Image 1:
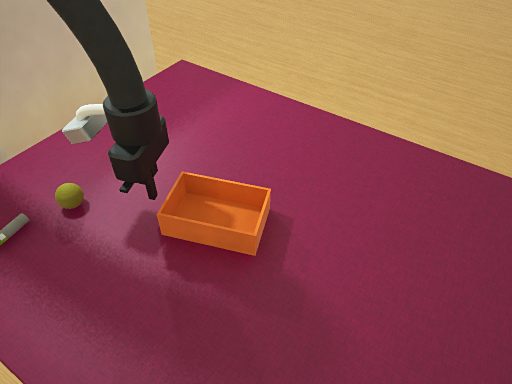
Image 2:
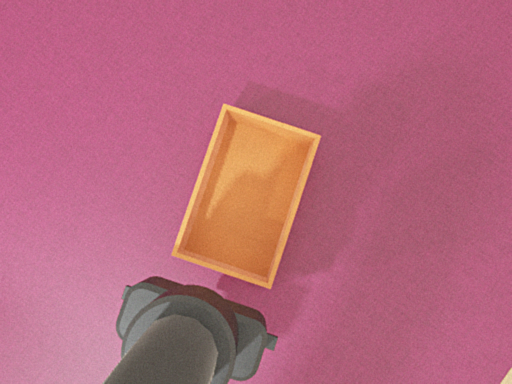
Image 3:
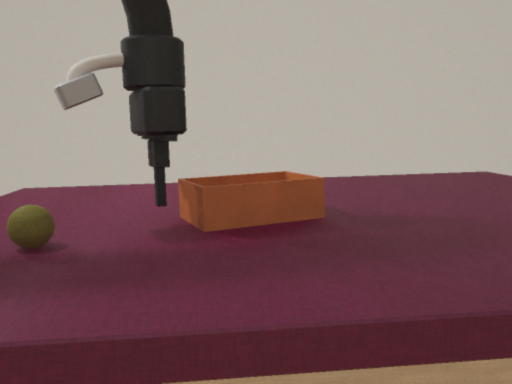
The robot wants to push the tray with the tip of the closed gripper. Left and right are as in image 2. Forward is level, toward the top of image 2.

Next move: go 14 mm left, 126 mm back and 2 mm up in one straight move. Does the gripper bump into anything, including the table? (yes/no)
yes
